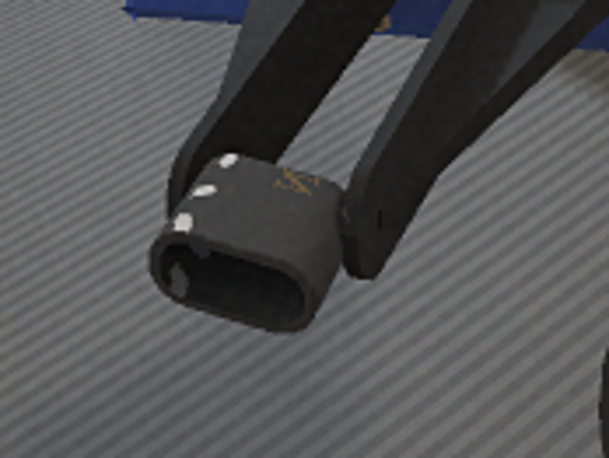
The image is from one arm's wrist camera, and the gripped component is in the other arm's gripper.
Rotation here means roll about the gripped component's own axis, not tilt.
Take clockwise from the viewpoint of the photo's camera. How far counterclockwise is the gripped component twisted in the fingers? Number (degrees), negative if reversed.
-11.8
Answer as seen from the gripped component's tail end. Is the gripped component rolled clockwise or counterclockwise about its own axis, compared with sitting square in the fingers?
Counterclockwise
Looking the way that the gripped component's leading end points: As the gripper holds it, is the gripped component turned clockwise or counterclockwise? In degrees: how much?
11.8° counterclockwise
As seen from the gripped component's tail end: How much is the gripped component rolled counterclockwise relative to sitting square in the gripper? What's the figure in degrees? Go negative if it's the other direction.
11.8
